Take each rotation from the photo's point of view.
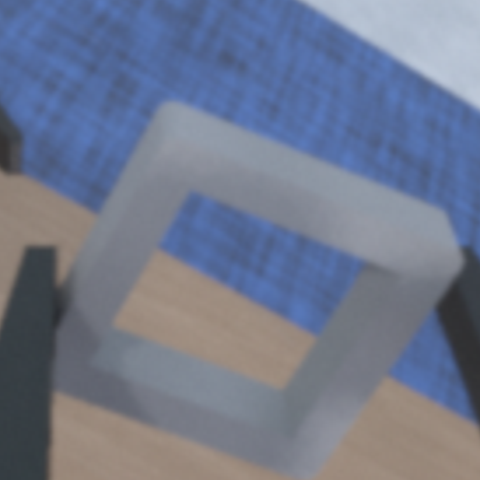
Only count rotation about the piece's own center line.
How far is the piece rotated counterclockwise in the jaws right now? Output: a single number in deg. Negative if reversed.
-25
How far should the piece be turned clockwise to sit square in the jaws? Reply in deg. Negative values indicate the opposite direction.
-25
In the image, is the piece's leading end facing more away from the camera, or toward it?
Away
